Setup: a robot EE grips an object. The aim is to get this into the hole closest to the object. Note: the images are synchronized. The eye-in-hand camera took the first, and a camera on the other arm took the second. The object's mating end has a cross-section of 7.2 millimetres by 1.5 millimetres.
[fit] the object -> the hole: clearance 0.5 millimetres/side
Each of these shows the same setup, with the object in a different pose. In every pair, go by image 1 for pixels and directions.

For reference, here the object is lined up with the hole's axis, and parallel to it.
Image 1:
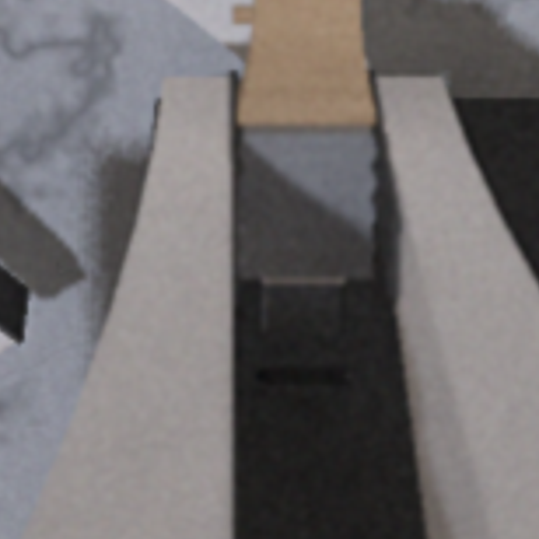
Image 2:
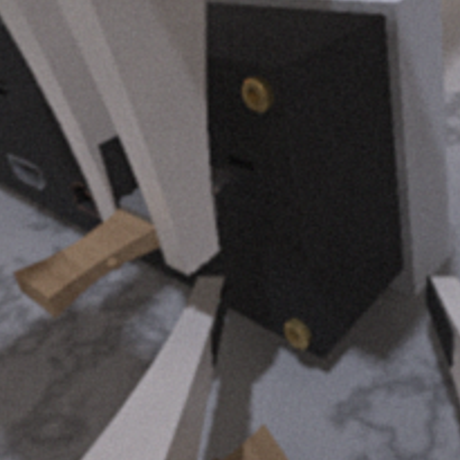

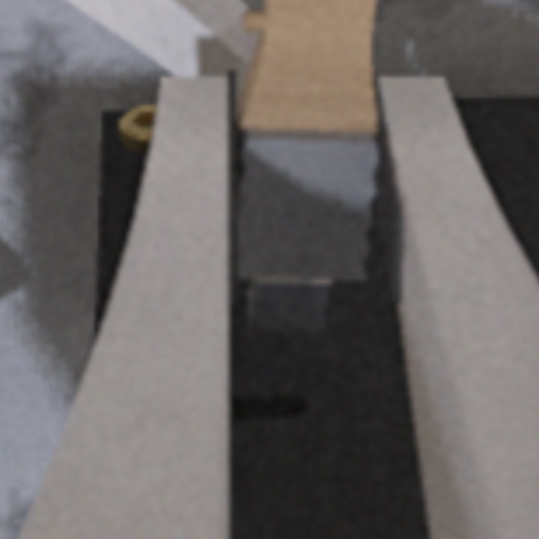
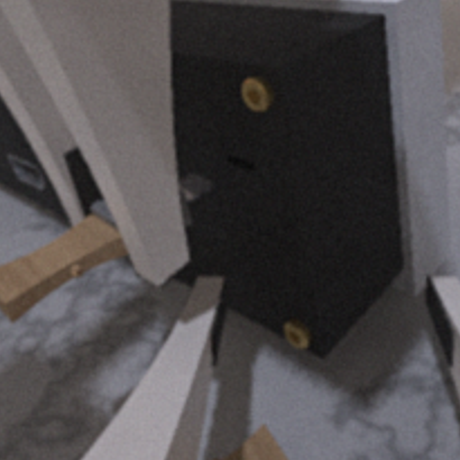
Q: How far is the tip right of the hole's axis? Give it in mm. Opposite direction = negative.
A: +2.1

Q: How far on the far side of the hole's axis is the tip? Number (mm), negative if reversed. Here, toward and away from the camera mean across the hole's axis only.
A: +0.4

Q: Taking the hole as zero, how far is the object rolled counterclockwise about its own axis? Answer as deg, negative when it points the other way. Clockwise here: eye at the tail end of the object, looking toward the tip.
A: -1

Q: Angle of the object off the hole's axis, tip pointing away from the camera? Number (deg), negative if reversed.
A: 0

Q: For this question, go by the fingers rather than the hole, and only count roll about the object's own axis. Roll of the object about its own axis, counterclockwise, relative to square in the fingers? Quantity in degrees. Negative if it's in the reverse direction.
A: +3

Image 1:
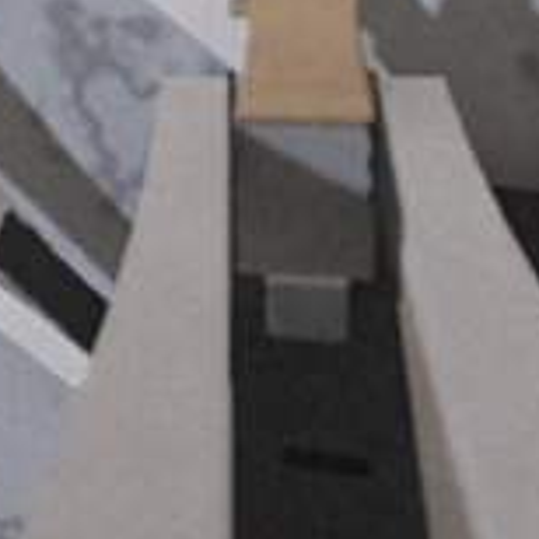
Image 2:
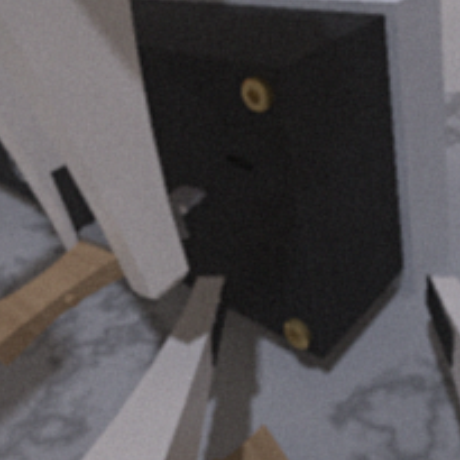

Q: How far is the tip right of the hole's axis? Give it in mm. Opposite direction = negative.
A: -1.6

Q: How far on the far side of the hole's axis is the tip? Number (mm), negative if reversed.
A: -1.0

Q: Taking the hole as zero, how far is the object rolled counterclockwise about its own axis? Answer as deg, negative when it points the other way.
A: +5

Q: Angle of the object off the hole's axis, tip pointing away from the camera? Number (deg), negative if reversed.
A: -3

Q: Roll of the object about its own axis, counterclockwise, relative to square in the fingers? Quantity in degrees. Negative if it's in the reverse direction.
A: -7

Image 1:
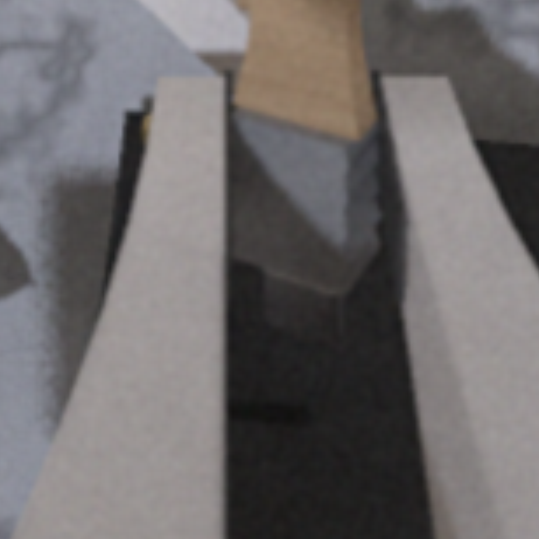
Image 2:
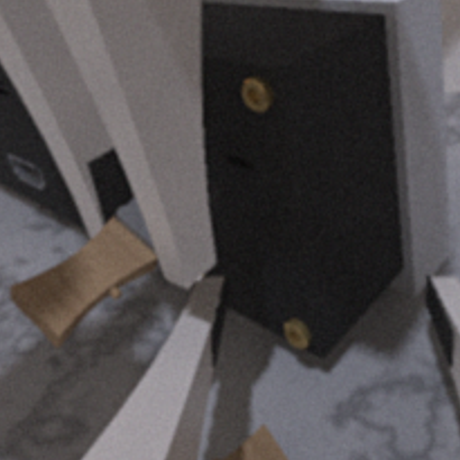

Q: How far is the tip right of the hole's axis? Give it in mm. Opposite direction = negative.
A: +2.4

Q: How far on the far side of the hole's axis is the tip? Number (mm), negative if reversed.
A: +3.1

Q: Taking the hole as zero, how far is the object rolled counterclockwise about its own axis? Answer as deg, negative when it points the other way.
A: -29

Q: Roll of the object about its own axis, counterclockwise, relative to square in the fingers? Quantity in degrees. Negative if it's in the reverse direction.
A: -29

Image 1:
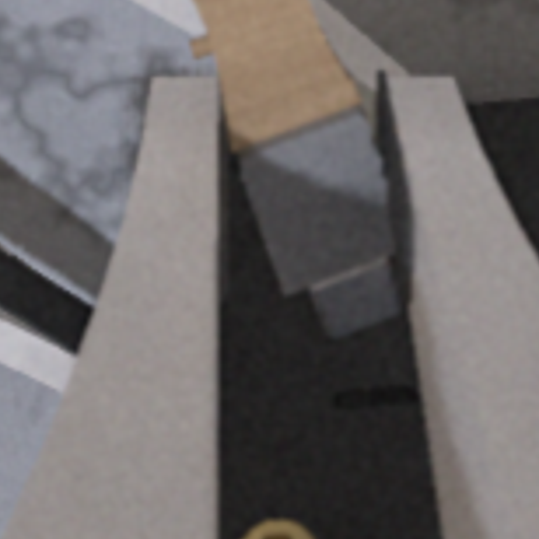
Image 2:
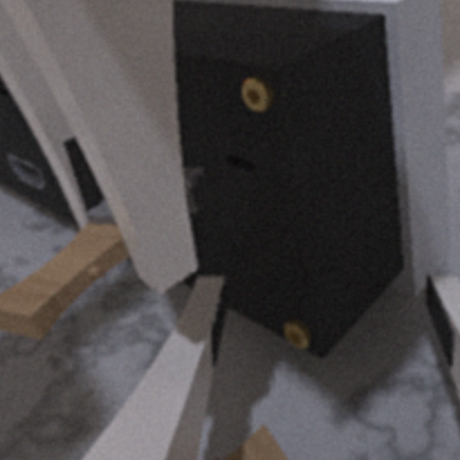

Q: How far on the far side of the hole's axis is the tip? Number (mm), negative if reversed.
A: -4.6

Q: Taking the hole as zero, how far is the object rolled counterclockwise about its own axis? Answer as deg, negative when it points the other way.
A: +8

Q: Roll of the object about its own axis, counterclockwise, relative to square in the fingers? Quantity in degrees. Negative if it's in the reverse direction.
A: +8
